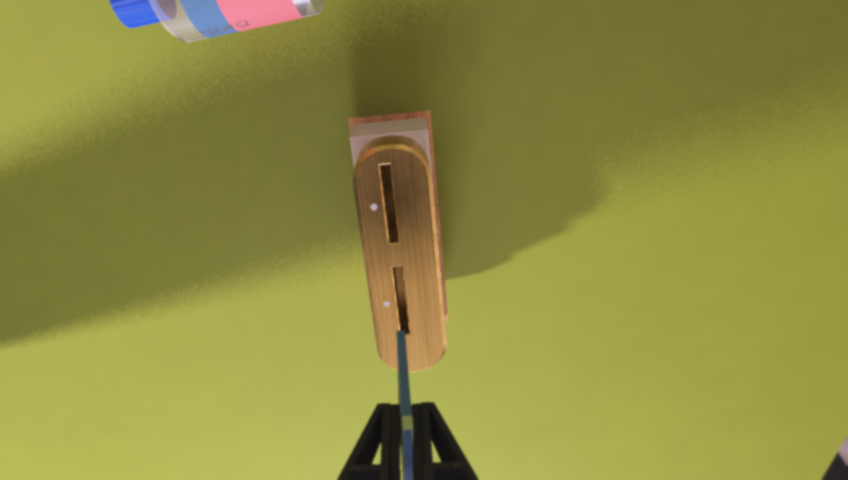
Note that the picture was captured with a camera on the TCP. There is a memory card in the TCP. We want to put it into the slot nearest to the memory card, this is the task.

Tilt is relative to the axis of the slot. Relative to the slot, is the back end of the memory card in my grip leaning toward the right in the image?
Yes
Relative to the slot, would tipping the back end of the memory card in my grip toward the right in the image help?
No
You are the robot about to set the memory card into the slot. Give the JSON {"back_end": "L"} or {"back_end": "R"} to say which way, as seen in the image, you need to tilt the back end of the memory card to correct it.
{"back_end": "L"}
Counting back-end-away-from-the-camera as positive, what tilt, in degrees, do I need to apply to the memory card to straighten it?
-7 degrees
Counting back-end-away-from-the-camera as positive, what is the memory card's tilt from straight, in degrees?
7 degrees
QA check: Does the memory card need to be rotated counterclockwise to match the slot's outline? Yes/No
Yes
